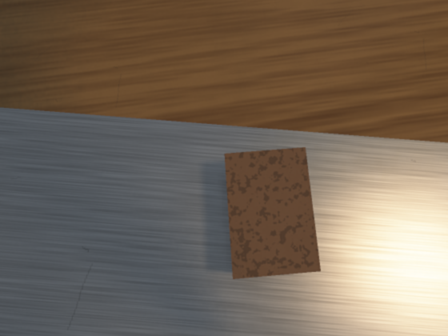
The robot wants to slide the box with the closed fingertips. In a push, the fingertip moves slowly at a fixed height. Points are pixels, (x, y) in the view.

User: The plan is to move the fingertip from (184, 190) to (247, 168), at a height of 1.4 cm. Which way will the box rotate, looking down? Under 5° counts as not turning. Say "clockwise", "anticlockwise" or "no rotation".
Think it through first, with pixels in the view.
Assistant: In the view, it goes mostly right.
The center of mass is at (269, 212).
The push's line passes above the center of mass.
Pushing right, above the center of mass, turns it clockwise.
Answer: clockwise
